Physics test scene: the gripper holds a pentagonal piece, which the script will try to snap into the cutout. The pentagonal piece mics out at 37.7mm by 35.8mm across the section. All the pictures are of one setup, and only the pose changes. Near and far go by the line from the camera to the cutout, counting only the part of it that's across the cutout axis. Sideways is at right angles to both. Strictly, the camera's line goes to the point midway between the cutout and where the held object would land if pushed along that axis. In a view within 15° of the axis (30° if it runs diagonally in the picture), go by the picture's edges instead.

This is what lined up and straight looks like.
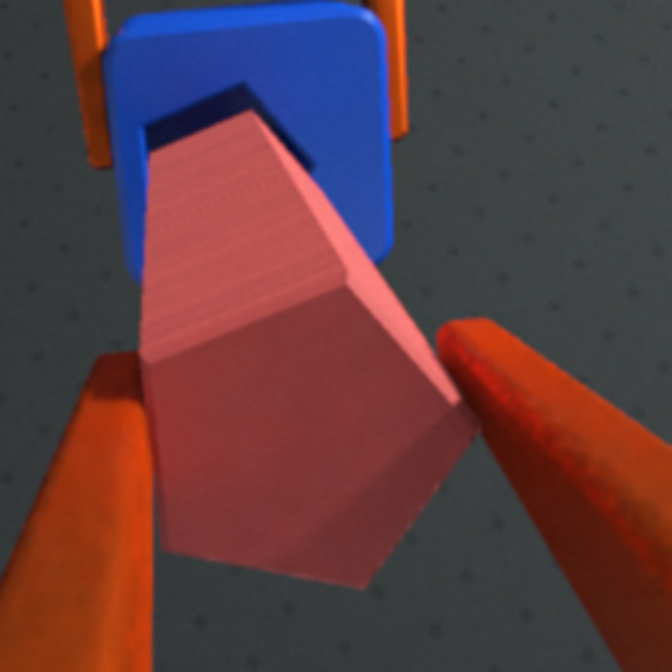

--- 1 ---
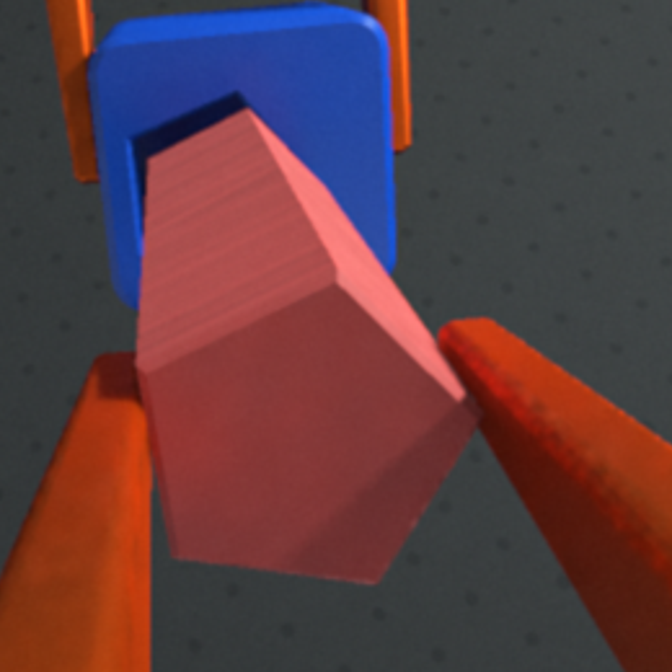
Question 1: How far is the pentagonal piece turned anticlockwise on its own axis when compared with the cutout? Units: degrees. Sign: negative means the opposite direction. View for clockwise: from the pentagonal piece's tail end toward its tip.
4
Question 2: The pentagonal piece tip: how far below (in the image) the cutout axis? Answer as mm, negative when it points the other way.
-0.5
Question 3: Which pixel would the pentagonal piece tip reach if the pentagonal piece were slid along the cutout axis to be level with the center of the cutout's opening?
[227, 187]
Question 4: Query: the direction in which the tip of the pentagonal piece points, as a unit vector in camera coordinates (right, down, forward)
[0.00, -0.27, 0.96]

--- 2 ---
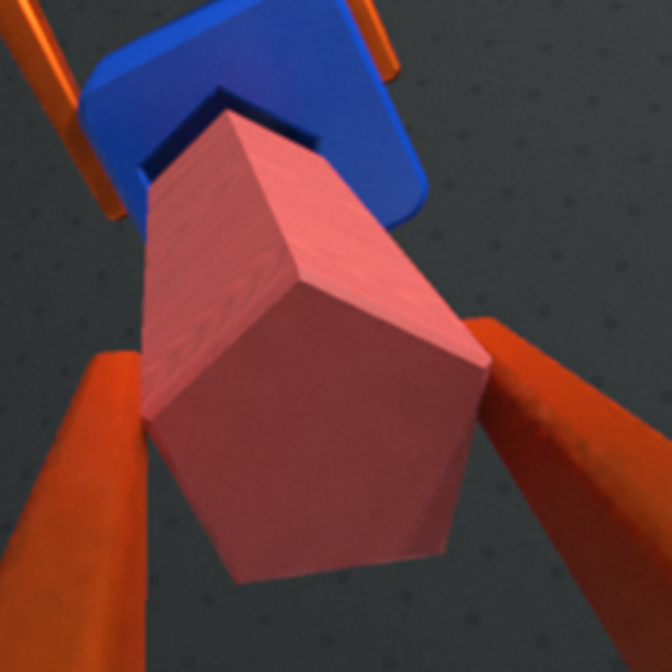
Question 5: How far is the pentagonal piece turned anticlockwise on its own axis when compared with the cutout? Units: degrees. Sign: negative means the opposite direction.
0
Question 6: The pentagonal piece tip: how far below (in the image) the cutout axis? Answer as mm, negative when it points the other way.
-0.5
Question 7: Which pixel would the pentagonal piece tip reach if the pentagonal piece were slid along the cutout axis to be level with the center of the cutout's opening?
[233, 180]
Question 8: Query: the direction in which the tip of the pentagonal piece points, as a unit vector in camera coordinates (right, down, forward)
[-0.01, -0.27, 0.96]

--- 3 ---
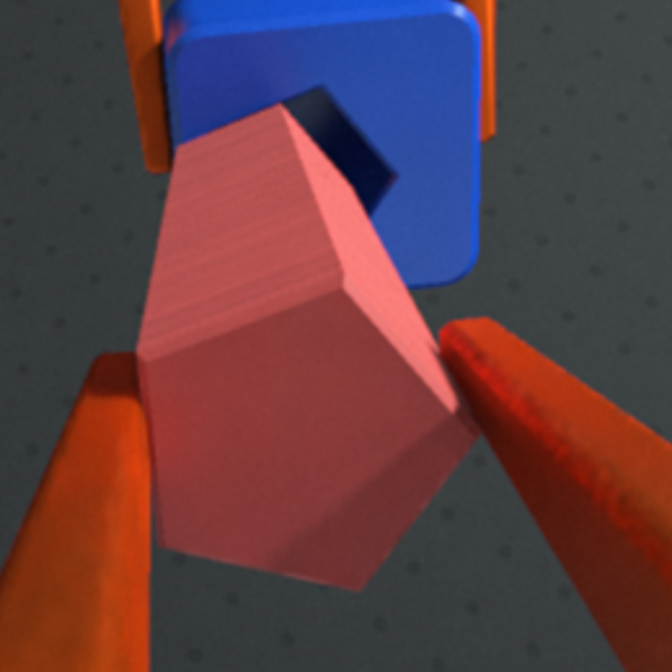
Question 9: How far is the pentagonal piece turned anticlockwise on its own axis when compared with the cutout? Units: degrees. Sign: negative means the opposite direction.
0
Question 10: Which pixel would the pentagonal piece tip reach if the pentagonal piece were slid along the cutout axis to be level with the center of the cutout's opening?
[254, 186]
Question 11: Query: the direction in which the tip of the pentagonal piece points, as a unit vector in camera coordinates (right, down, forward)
[0.05, -0.29, 0.96]
